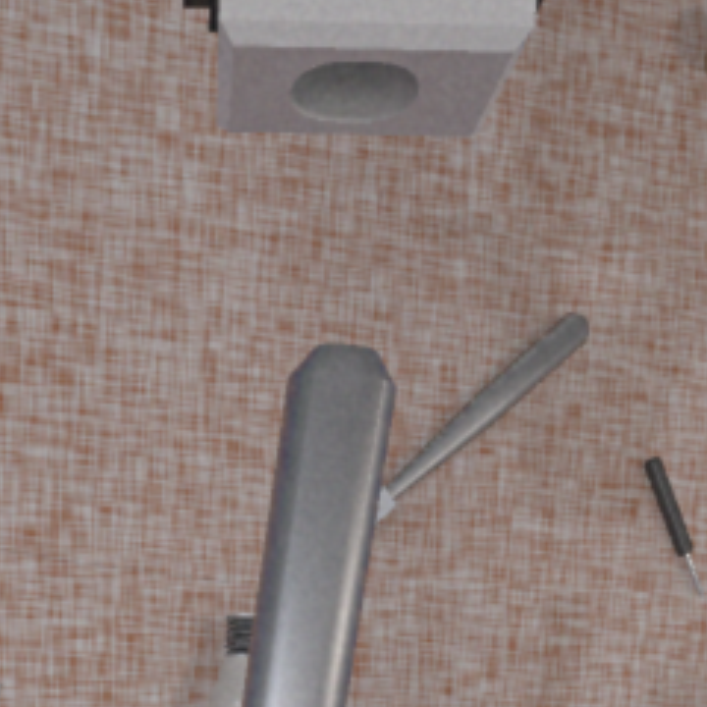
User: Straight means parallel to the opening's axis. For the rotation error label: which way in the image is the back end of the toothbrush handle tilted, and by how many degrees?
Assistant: Left, 7°
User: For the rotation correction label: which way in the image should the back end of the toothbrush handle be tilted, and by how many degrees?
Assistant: Right, 7°
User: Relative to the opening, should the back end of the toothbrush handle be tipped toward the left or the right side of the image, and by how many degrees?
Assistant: Toward the right side, 7 degrees
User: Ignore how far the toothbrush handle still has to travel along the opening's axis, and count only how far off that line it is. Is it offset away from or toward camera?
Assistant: Away
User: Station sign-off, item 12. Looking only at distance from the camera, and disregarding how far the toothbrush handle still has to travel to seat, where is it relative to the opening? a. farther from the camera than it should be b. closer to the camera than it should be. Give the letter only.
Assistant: a
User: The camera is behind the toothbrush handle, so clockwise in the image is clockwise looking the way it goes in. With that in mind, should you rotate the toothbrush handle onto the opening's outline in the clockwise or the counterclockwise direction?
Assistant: Rotate it in the clockwise direction.
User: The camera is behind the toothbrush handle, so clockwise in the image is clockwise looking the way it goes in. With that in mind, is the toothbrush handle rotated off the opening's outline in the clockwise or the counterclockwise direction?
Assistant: It's rotated off in the counterclockwise direction.
